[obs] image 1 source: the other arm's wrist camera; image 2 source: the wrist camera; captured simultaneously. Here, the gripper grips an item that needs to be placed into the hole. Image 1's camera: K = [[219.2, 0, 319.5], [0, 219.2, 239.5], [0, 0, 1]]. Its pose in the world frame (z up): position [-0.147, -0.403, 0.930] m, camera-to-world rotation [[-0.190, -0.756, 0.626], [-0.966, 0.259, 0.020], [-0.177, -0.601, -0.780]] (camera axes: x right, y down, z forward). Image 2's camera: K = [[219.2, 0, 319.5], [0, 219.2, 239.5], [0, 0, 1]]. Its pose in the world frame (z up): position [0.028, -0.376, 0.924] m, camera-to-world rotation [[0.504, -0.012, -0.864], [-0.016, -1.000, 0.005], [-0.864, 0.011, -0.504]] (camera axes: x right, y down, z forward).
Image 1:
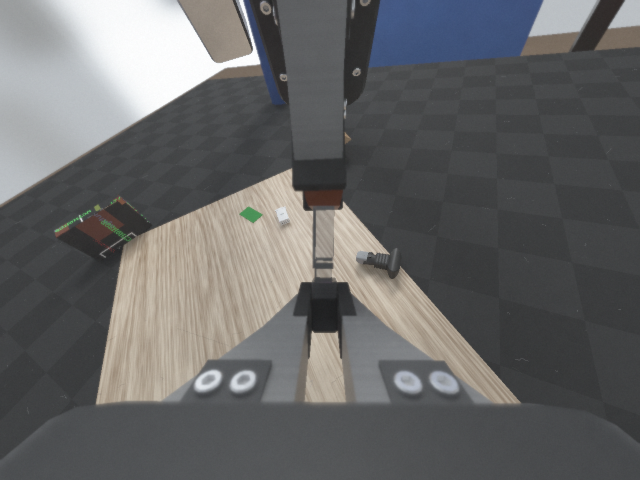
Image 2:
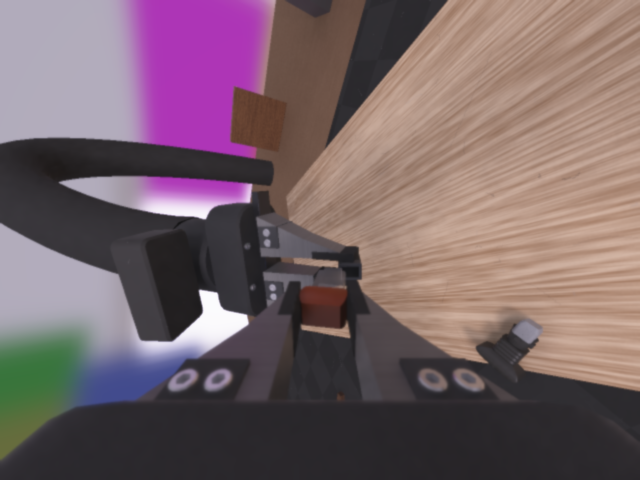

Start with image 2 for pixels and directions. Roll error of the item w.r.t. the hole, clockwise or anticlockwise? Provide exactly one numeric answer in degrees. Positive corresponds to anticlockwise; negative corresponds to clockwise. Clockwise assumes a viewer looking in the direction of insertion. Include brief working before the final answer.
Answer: Across its tip, its midline runs from (325, 272) to (341, 273)
Matched to the hole, that would run from (325, 272) to (341, 272)
So it's rolled about 2° clockwise
=> -2
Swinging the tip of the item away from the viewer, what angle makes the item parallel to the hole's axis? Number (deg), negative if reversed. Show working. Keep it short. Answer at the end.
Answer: Tip at (333, 272)
50 mm back along its center line: (320, 315)
If it were straight, that would be at (329, 314)
The difference has a component of 1.9 px away from the viewer
At about 1.88 px/mm, that's 1.9 / 1.88 = 1.0 mm
Its tail end leans asin(1.0 / 50) = 1° that way, so its tip points toward the viewer
=> 1
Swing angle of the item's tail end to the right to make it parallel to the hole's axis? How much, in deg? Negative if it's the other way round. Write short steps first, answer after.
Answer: Tip at (333, 272)
50 mm back along its center line: (320, 315)
If it were straight, that would be at (329, 314)
The difference has a component of 9.0 px to the left
At about 2.12 px/mm, that's 9.0 / 2.12 = 4.2 mm
Its tail end leans asin(4.2 / 50) = 5° that way, so its tip points to the right
=> 5
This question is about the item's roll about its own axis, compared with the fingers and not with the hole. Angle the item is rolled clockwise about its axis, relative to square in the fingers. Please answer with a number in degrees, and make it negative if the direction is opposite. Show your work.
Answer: Across its tip, its midline runs from (325, 272) to (341, 273)
Square in the fingers, that would run from (325, 272) to (341, 273)
So it's rolled about 0°
=> 0
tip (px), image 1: (323, 279)
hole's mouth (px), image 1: (324, 279)
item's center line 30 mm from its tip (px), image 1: (324, 214)
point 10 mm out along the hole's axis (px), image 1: (324, 259)
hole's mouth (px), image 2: (350, 272)
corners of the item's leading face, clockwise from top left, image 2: (325, 267), (341, 268), (341, 278), (325, 277)
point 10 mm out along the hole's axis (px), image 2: (350, 278)
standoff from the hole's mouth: 1.4 mm
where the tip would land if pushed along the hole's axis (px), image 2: (333, 271)
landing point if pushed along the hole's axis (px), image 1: (323, 282)
